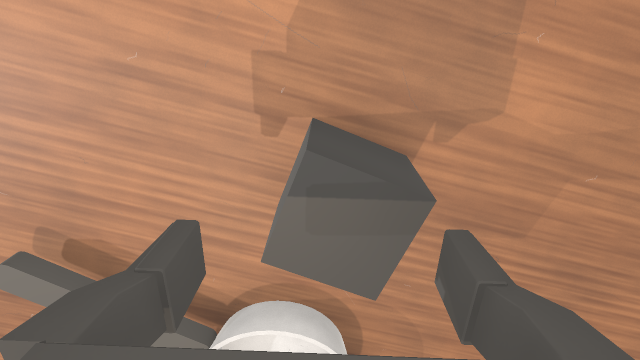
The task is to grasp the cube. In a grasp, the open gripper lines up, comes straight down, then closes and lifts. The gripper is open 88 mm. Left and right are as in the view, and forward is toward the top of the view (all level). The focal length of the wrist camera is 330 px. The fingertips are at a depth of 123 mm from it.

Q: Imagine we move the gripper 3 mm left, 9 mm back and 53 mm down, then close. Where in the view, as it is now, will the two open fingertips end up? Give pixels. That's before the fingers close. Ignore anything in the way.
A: (234, 205) and (400, 211)

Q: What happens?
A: A finger hits the cube on the way in.

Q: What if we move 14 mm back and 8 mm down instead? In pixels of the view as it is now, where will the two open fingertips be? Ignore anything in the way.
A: (214, 265) and (428, 273)

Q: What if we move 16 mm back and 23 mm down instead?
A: (225, 248) and (418, 255)

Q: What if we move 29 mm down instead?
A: (225, 211) and (419, 218)

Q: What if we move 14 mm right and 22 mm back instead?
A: (246, 294) and (467, 302)
